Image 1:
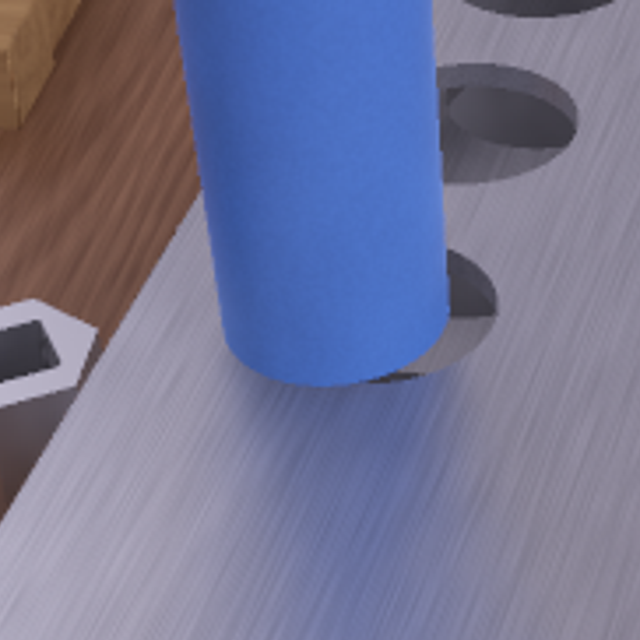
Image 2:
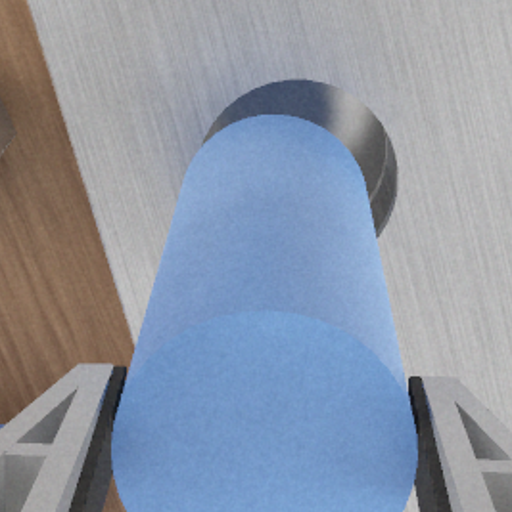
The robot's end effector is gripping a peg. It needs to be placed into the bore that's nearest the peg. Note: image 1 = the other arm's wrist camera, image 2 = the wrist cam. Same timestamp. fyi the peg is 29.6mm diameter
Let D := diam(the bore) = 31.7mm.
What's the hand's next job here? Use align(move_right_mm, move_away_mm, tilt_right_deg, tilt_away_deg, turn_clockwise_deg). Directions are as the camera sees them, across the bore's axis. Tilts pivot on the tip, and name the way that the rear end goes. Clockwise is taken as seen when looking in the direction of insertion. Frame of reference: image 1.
align(5.3, 1.4, 1, 0, 0)
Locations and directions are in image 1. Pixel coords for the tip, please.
(335, 314)
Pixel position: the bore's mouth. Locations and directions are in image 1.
(376, 308)
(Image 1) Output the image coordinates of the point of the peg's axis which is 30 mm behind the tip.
(314, 107)
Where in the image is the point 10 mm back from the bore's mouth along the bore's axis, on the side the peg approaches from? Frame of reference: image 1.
(372, 242)
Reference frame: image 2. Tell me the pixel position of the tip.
(273, 207)
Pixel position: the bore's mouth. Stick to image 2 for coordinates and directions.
(297, 180)
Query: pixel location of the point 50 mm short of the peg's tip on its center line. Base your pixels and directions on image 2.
(270, 307)
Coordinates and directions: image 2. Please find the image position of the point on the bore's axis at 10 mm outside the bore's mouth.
(298, 195)
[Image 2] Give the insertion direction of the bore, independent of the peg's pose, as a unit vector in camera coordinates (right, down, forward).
[-0.02, -0.30, 0.95]
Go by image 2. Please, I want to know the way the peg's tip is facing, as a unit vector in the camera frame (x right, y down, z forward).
[0.00, -0.32, 0.95]
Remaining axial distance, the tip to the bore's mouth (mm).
0.5 mm
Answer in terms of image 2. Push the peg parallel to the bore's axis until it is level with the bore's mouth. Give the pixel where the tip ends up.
(273, 206)
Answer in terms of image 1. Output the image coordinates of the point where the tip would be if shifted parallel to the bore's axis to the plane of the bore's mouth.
(335, 318)
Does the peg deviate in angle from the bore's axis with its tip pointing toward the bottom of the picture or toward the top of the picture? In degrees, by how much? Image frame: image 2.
Up, 1°
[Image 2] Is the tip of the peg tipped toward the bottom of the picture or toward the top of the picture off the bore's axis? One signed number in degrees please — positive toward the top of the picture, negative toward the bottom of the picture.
1
